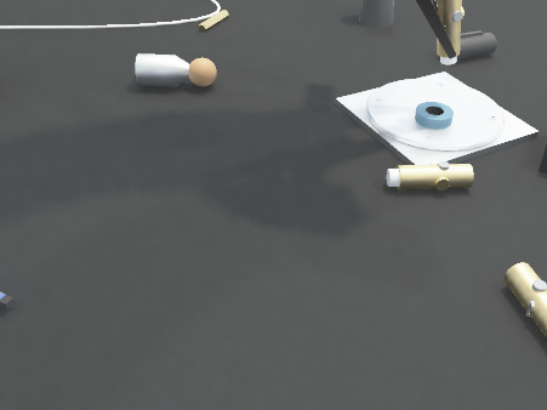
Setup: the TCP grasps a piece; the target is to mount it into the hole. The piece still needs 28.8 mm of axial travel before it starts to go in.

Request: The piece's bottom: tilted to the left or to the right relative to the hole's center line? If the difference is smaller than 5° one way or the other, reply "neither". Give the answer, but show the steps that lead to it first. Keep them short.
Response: Bottom at (448, 61)
30 mm back along its center line: (449, 15)
If it were straight, that would be at (456, 15)
The difference has a component of 7.0 px to the left
At about 1.69 px/mm, that's 7.0 / 1.69 = 4.1 mm
Its rear end leans asin(4.1 / 30) = 8° that way, so its bottom points to the right
Final answer: right

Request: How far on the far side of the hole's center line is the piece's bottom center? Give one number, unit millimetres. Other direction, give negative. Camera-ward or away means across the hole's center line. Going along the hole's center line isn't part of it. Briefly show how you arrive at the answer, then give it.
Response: Bottom at (448, 61), hole at (434, 110)
Gap along the axis ≈ 28.8 mm
Pushed straight in, it lands at (441, 102)
Its miss has a component of 9.3 px further from the camera
Scale that way ≈ 0.73 px/mm
Offset = 9.3 / 0.73 = 12.7 mm
Final answer: 12.7

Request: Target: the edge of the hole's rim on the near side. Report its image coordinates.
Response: (434, 114)

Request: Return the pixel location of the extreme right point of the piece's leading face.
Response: (456, 61)

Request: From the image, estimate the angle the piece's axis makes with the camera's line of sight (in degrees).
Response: 65°
